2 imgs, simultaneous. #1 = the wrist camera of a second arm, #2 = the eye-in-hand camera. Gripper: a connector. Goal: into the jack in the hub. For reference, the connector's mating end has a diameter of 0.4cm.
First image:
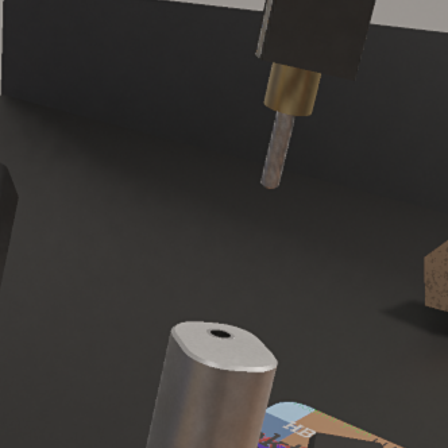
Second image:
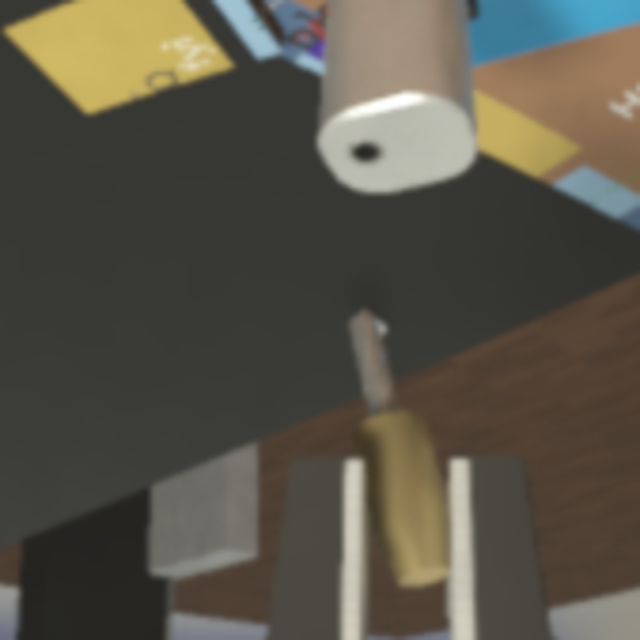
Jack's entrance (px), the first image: (220, 334)
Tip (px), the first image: (269, 186)
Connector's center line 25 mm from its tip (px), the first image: (295, 74)
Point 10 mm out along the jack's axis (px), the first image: (229, 292)
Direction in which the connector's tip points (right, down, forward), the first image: [-0.21, 0.89, 0.40]
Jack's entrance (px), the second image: (366, 152)
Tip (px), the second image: (362, 318)
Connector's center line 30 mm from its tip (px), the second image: (408, 511)
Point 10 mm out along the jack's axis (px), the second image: (365, 198)
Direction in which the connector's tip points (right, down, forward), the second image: [-0.21, -0.81, 0.55]
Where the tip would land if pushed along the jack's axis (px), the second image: (365, 139)
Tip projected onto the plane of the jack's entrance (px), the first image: (234, 336)
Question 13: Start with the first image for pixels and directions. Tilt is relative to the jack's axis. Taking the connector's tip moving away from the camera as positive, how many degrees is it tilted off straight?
12°
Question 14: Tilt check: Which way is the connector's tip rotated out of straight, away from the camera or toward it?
The tip is rotated 12° away from the camera.
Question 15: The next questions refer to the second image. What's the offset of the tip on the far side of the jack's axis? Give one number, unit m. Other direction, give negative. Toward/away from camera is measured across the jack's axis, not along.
-0.0032
